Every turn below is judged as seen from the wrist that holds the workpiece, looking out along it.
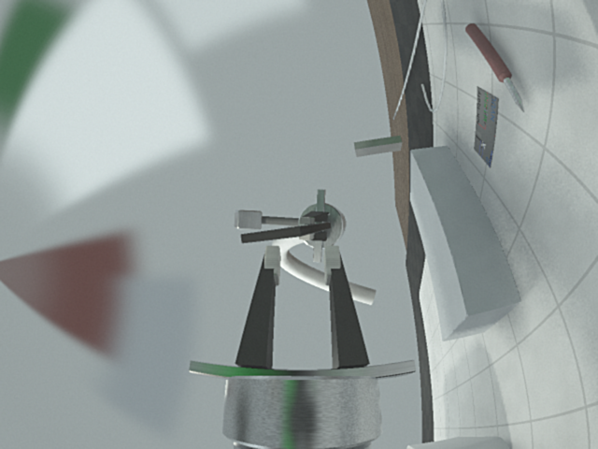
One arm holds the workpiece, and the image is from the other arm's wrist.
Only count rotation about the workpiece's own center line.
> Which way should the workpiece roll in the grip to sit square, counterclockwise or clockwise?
counterclockwise
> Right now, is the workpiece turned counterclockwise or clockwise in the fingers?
clockwise
